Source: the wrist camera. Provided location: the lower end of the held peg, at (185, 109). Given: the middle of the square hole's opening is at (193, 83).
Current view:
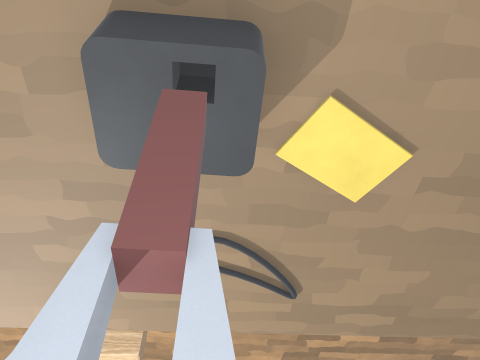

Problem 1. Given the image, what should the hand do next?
Shift the held peg 2 mm to the right and 3 mm further from the camera. Then guide it straight in.
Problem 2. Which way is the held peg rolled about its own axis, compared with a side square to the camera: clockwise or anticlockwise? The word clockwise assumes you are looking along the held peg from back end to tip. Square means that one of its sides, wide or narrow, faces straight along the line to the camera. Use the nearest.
anticlockwise
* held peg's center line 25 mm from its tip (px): (178, 138)
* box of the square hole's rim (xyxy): [171, 61, 215, 103]
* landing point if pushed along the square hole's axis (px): (191, 77)
